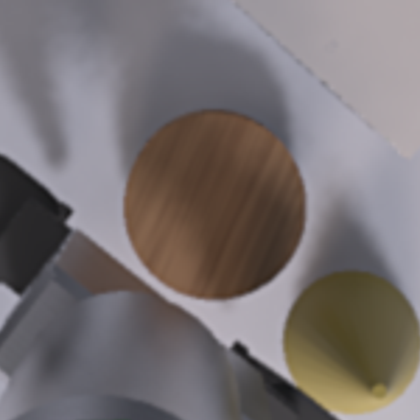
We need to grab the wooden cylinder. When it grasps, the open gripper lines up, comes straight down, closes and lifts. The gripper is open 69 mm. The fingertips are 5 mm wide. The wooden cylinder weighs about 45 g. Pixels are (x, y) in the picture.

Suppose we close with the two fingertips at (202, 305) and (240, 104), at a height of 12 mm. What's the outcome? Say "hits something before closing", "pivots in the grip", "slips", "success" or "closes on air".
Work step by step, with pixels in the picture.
Way in: clear.
The fingers overlap it by 14 mm from their tips.
Width at the pads: 60 mm
Once gripped, the pads press on it head-on.
Weight: about 45 g
Center of mass: (214, 200), 3 mm horizontally from the middle of where it's gripped
The pads can hold that.
Answer: success
